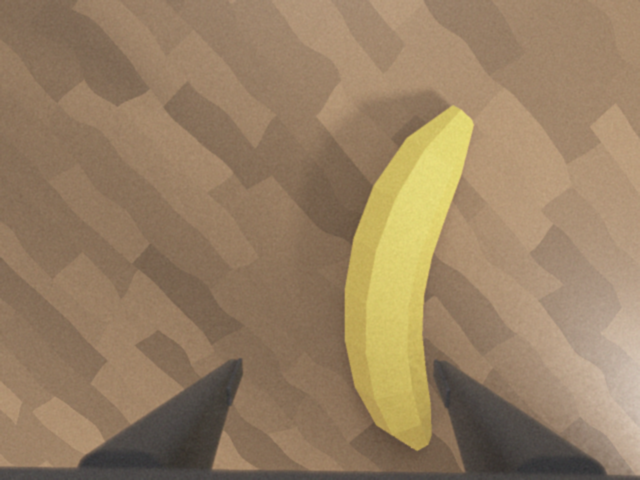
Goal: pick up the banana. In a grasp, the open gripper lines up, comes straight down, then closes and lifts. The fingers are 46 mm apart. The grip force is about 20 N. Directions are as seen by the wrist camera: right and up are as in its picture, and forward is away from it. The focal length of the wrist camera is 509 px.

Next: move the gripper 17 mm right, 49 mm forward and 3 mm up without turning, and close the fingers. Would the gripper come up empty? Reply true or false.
true

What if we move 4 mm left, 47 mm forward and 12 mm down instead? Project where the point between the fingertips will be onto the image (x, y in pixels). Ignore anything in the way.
(319, 367)

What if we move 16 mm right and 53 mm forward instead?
(377, 328)

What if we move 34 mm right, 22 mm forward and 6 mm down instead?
(454, 368)
